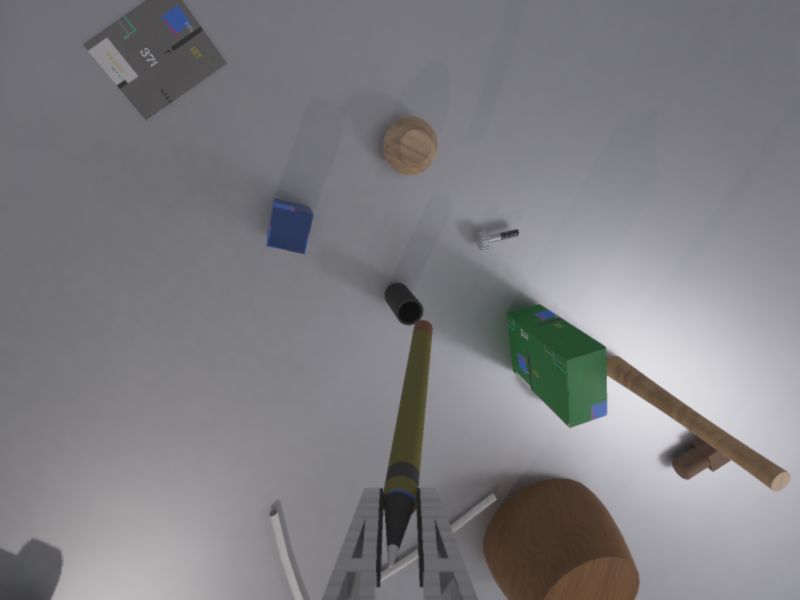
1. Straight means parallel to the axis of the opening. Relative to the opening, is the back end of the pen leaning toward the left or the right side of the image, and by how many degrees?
Toward the left side, 20.0 degrees
